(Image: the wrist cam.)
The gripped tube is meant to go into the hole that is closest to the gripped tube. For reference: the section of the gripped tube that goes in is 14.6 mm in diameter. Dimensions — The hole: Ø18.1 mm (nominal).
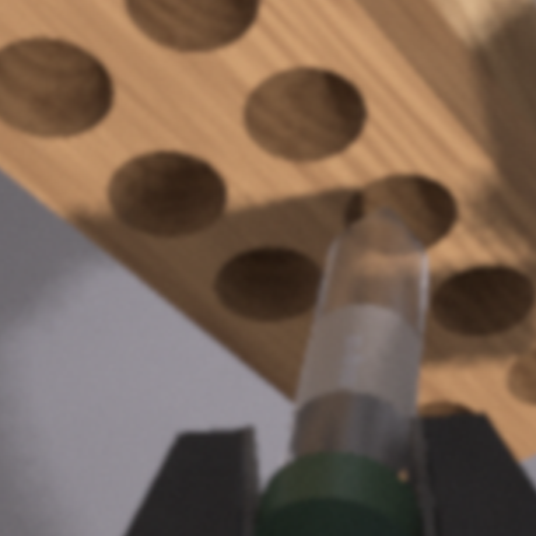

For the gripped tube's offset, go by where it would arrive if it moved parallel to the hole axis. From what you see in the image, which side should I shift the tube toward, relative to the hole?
The right
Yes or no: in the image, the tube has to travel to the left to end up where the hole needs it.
No
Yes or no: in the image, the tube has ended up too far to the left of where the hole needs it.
Yes
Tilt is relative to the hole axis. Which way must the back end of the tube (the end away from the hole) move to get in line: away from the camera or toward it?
Away from the camera
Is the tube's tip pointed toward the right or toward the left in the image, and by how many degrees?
Toward the right, 7.9°
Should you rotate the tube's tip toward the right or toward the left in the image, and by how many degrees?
Toward the left, 7.9°
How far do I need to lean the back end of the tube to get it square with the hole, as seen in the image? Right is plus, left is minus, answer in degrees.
7.9°
